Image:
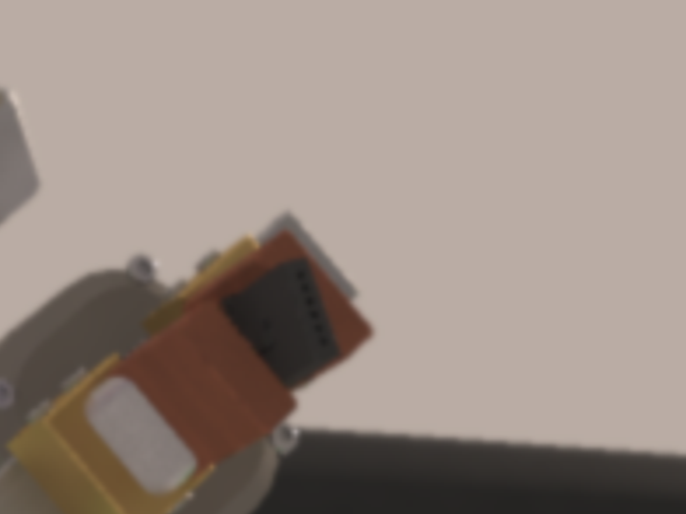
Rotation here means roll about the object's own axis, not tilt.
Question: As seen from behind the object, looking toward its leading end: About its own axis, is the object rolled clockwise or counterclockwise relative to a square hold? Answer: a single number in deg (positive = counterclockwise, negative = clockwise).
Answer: 26
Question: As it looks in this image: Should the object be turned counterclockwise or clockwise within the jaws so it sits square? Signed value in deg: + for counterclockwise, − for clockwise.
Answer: 26
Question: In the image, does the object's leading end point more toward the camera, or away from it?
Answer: Toward
